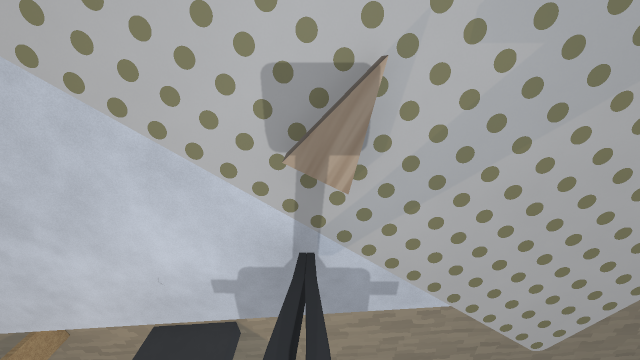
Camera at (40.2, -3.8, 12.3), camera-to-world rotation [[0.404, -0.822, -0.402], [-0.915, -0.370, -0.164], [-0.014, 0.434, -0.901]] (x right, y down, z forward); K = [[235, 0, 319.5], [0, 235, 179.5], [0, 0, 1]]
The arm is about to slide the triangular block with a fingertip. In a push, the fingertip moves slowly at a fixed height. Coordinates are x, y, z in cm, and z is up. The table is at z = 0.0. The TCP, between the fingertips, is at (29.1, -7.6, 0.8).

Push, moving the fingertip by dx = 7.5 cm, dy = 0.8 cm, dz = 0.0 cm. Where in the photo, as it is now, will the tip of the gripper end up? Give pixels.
(348, 164)

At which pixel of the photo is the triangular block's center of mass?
(336, 140)

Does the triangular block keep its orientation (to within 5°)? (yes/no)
no

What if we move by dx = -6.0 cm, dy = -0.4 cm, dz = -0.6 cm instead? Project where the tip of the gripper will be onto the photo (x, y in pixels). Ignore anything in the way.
(283, 311)

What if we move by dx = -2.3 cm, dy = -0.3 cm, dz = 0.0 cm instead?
(298, 288)

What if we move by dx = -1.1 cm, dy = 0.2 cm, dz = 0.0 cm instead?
(299, 274)
